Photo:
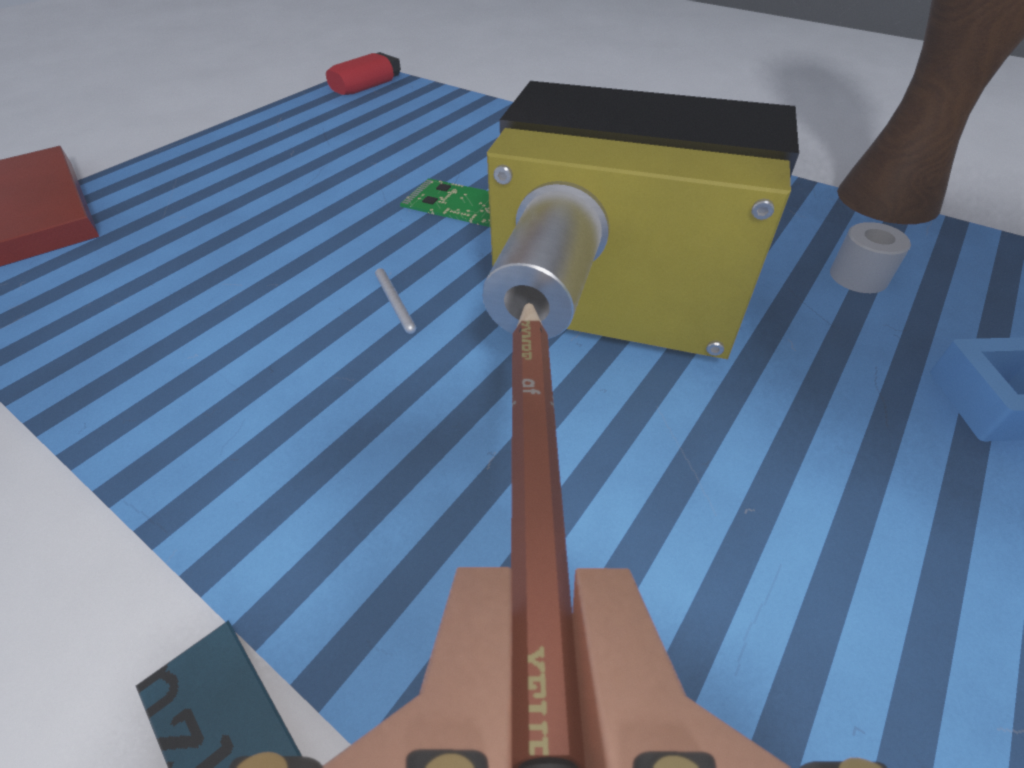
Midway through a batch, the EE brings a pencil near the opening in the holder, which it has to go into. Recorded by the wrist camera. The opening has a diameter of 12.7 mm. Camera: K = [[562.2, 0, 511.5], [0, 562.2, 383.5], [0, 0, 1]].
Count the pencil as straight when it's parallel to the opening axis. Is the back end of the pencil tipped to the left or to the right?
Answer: right
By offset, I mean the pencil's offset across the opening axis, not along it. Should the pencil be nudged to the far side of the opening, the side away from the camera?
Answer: Yes
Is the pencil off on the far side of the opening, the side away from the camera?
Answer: No
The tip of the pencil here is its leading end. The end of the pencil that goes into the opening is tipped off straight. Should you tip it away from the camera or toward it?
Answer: toward
